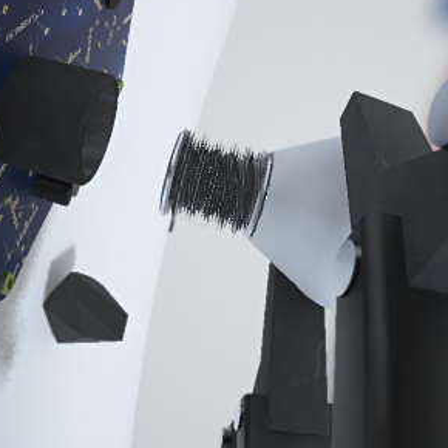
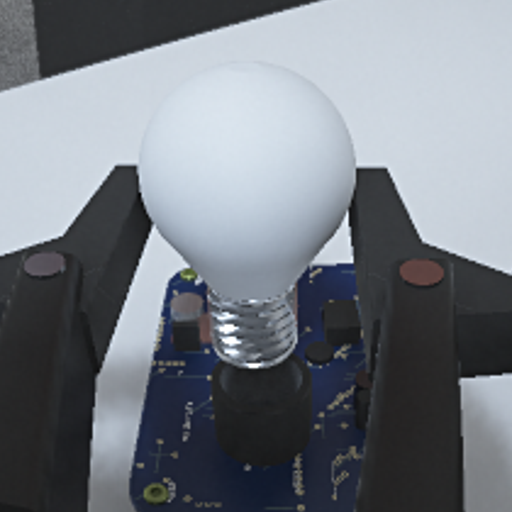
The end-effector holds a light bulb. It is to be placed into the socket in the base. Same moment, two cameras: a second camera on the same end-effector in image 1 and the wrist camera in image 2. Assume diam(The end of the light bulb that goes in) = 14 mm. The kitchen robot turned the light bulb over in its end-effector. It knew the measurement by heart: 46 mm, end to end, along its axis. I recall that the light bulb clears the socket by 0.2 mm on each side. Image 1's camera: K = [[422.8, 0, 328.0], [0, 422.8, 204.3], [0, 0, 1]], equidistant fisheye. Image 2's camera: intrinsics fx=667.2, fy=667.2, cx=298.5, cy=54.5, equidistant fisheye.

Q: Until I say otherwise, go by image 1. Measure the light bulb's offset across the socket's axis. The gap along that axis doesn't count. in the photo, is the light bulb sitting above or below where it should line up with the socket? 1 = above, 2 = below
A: 2

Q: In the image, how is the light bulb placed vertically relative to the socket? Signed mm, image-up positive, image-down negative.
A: -3 mm

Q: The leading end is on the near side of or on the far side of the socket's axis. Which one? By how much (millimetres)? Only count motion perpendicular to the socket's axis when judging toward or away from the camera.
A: 4 mm to the near side

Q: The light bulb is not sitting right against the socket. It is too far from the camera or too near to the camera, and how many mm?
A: Too near to the camera, by 4 mm.

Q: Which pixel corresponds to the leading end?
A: (170, 171)

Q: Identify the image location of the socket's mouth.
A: (99, 130)

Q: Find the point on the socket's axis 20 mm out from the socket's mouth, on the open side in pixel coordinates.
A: (216, 163)

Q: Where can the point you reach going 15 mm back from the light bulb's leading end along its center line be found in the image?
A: (266, 197)

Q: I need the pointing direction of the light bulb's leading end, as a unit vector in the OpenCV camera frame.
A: [-0.93, -0.25, -0.28]

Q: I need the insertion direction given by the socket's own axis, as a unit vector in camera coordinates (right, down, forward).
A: [-0.92, -0.26, -0.29]

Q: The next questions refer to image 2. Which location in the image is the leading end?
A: (254, 341)

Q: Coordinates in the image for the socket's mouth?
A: (261, 377)

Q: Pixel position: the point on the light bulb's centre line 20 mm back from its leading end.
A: (249, 239)

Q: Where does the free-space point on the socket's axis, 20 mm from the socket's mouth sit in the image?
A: (258, 291)

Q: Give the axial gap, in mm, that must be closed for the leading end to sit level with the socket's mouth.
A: 14 mm

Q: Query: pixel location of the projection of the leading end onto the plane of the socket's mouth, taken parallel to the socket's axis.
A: (257, 398)

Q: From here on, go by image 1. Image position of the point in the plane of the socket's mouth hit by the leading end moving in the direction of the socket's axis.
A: (86, 148)
